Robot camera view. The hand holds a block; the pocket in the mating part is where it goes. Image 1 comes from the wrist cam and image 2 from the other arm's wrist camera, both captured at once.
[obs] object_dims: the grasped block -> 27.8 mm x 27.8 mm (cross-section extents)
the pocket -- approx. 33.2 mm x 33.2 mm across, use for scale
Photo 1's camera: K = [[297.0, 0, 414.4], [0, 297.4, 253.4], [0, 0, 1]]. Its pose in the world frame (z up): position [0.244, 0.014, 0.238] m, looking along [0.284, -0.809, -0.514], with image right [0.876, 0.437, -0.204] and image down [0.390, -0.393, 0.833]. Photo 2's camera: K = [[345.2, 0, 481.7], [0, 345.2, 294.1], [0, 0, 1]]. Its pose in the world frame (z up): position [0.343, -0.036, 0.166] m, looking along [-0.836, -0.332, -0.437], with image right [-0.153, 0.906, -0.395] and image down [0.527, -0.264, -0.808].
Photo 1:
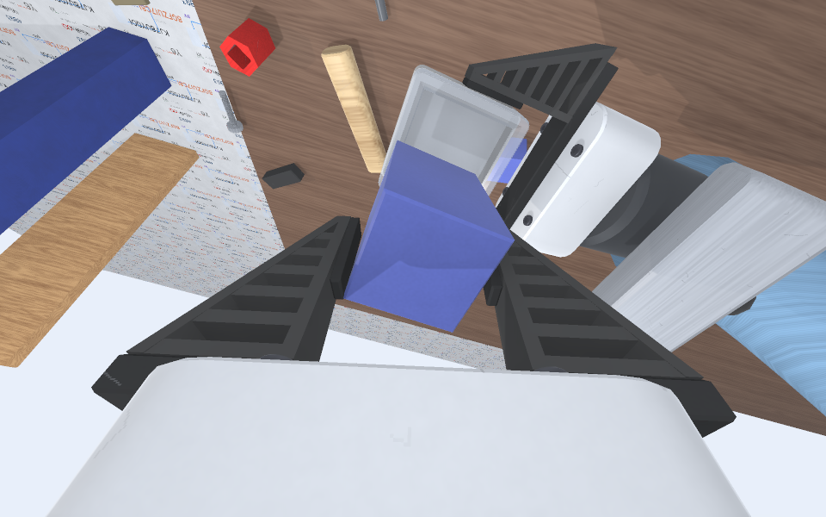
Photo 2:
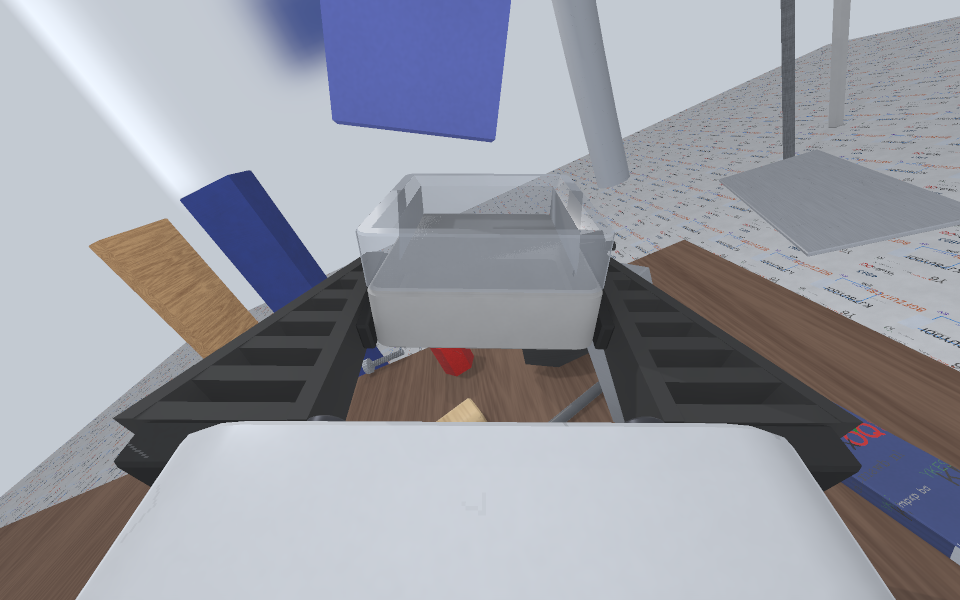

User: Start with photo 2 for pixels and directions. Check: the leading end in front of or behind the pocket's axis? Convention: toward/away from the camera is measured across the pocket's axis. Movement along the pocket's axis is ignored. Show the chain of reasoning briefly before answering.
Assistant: Photo 2: leading end at (428, 126), pocket at (485, 196)
Photo 1: leading end at (420, 194), pocket at (449, 157)
Let g be the gap along the axis, d the offset away from photo 2's camera, and s the offset to the right in photo 2
s ≈ -11.3 mm
In photo 2 it looks 13.8 mm out along the axis: 0.96 g + 0.27 d + 0.02 s = 13.8
In photo 1 it looks -12.2 mm across the axis (right is positive): -0.85 d + 0.52 s = -12.2
Solving: g = 12.5 mm, d = 7.4 mm
Final answer: Behind

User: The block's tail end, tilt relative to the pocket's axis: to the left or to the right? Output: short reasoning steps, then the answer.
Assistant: Leading end at (428, 126)
10 mm back along its center line: (429, 68)
If it were straight, that would be at (424, 68)
The difference has a component of 5.6 px to the right
At about 5.28 px/mm, that's 5.6 / 5.28 = 1.1 mm
Its tail end leans asin(1.1 / 10) = 6° that way, so its leading end points to the left
Final answer: Right

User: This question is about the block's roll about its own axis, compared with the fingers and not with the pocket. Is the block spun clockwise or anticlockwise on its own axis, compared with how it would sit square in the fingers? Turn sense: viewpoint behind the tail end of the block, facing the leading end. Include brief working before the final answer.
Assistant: Across its leading end, its midline runs from (363, 118) to (492, 134)
Square in the fingers, that would run from (360, 121) to (489, 131)
So it's rolled about 21° clockwise
Final answer: Clockwise

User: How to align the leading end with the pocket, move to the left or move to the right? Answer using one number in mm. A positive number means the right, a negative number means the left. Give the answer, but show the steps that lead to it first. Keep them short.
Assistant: Leading end at (428, 126), pocket at (485, 196)
Gap along the axis ≈ 12.5 mm
Pushed straight in, it lands at (433, 188)
Its miss has a component of 52.4 px to the left
Scale that way ≈ 4.63 px/mm
Offset = 52.4 / 4.63 = 11.3 mm
Final answer: 11.3
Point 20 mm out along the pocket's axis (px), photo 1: (453, 179)
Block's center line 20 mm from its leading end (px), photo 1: (421, 218)
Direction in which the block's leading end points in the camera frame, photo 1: [0.00, -0.52, 0.86]
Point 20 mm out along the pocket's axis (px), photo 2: (486, 84)
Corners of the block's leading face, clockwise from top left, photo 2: (337, 124), (382, 115), (493, 128), (491, 142)
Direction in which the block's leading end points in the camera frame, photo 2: [-0.10, 0.86, 0.51]
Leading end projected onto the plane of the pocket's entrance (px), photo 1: (420, 180)

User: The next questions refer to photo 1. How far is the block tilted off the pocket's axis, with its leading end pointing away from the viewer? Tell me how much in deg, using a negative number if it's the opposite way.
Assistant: 6

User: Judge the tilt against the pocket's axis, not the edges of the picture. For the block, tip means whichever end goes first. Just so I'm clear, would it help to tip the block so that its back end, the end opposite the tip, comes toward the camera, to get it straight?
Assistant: No

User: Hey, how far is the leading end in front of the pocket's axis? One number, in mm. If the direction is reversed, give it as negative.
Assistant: -7.5

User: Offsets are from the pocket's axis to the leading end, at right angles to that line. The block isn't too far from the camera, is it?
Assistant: Yes, it is.
